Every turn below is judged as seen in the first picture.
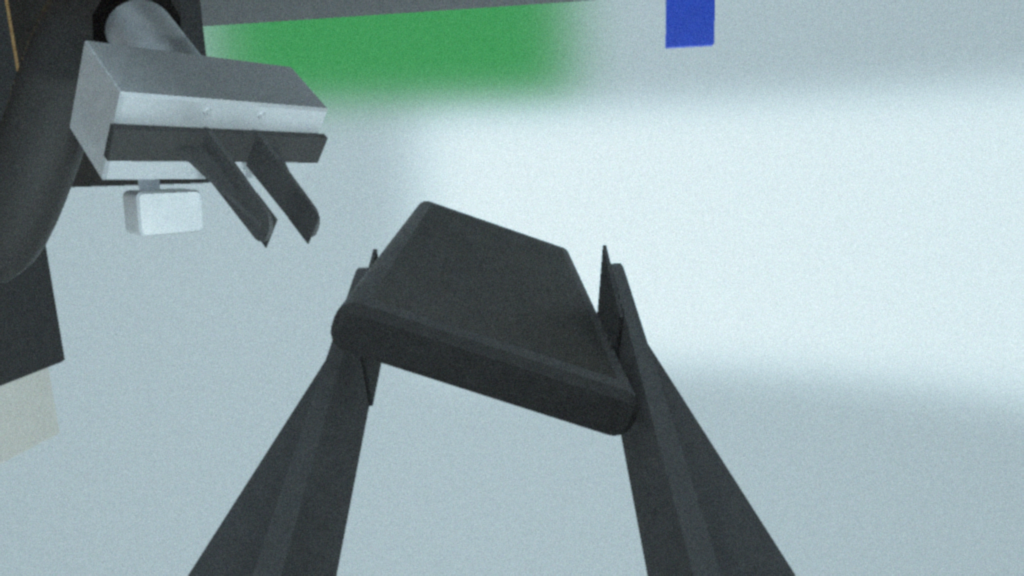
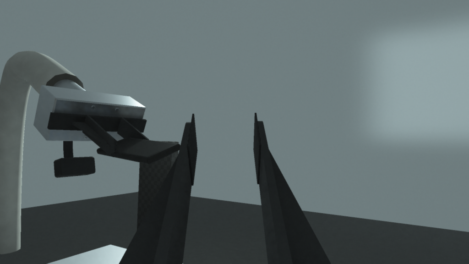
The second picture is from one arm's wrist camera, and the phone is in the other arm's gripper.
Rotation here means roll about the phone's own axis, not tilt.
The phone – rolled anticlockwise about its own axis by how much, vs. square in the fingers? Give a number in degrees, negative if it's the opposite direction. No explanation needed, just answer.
-20
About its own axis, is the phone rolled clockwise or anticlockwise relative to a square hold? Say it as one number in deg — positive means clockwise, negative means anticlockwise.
20
